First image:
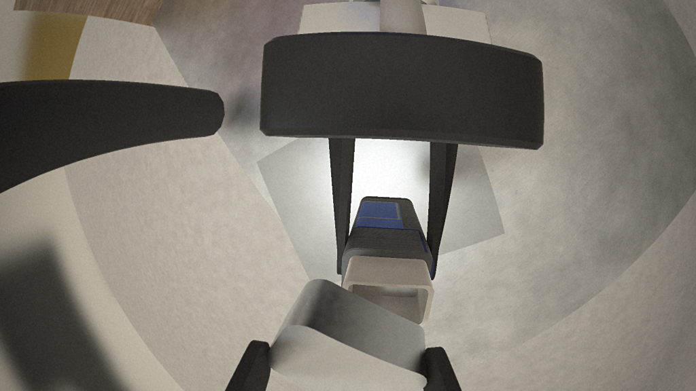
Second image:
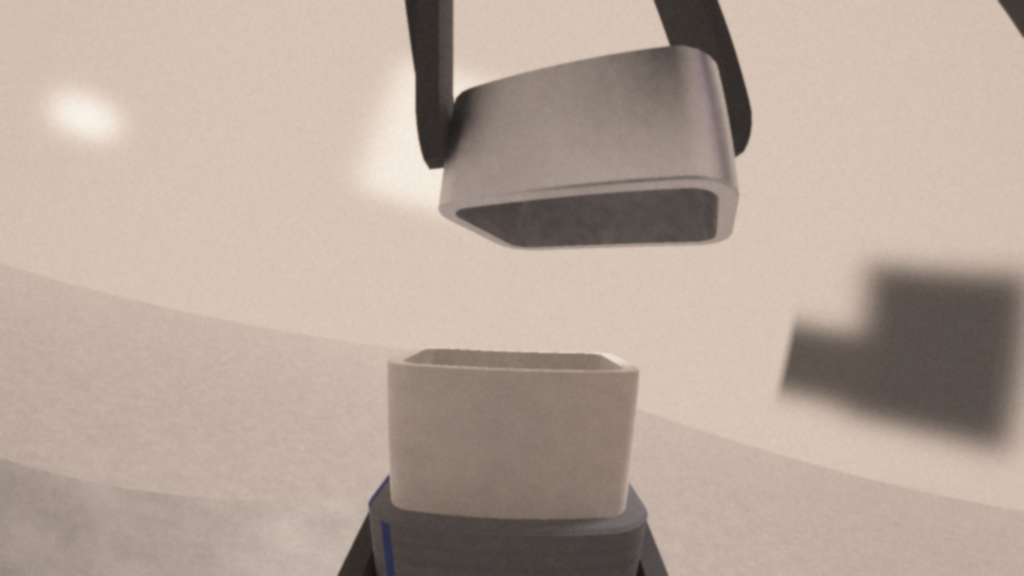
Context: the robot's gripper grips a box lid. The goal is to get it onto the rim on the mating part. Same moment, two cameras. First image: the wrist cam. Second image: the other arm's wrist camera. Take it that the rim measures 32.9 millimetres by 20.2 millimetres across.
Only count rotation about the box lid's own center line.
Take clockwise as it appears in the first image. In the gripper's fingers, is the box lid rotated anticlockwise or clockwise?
Clockwise
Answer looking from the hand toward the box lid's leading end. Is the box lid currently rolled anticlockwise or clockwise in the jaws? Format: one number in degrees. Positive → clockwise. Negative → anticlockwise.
+27
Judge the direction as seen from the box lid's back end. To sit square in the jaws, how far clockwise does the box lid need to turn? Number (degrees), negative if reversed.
-27
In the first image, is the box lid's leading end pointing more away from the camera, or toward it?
Away
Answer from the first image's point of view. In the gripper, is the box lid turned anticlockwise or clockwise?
Clockwise
